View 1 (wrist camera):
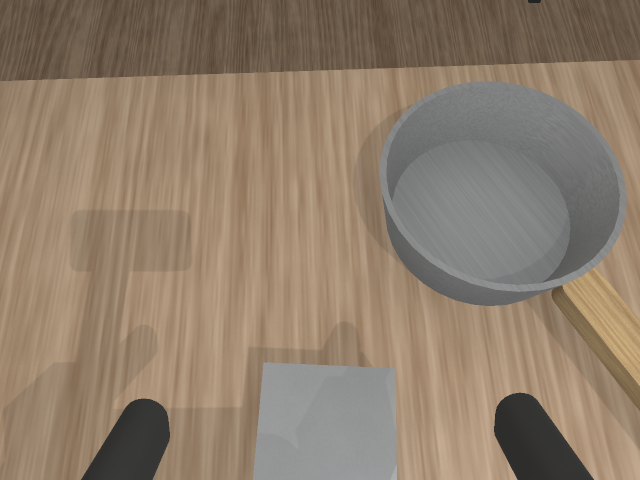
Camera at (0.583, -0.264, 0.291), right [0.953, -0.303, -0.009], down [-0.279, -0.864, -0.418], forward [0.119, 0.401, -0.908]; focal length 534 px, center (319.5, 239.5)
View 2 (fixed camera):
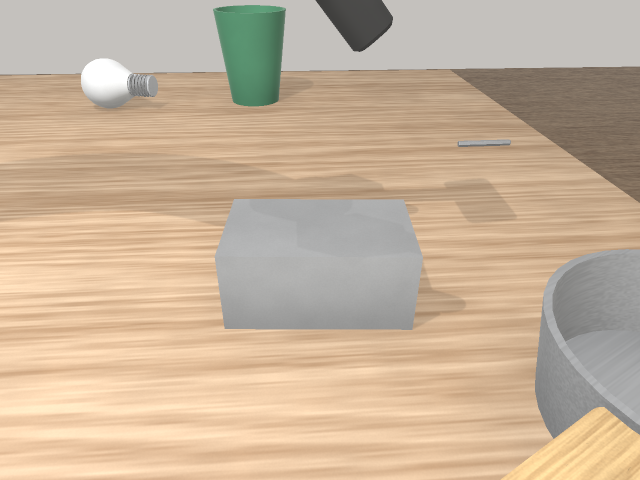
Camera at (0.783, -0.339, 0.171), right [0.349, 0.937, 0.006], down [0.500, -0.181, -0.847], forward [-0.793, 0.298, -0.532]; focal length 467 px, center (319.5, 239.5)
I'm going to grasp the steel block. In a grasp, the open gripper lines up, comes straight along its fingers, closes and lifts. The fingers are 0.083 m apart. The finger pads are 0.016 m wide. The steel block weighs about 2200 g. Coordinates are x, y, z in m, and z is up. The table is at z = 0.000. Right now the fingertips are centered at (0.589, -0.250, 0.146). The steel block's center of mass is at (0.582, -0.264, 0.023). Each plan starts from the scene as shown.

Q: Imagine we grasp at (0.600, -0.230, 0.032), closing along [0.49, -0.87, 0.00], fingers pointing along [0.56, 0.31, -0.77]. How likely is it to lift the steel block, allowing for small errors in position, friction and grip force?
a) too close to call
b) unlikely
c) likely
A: b

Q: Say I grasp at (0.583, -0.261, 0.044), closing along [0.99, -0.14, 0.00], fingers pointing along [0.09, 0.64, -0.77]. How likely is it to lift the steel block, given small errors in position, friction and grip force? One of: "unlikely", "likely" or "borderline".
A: borderline
